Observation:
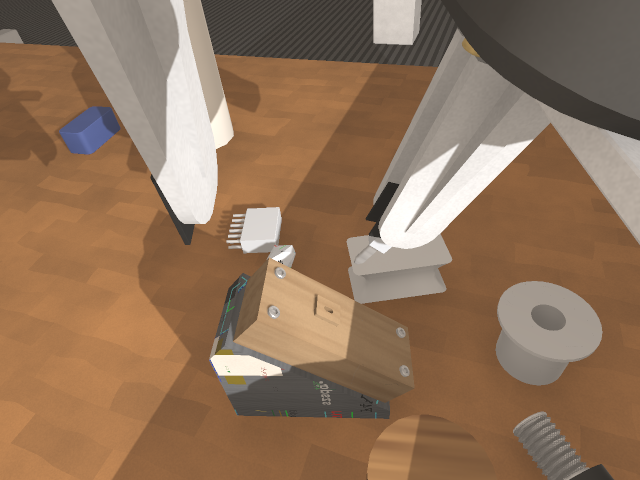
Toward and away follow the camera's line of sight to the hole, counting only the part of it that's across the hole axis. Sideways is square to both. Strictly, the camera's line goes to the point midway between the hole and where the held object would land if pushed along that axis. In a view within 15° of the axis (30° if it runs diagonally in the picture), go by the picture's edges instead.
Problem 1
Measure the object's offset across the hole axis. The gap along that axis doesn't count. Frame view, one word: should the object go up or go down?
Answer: down
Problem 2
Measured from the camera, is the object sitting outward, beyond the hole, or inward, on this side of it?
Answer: Inward
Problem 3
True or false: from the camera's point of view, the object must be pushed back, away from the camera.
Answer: True
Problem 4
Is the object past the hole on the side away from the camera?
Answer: No
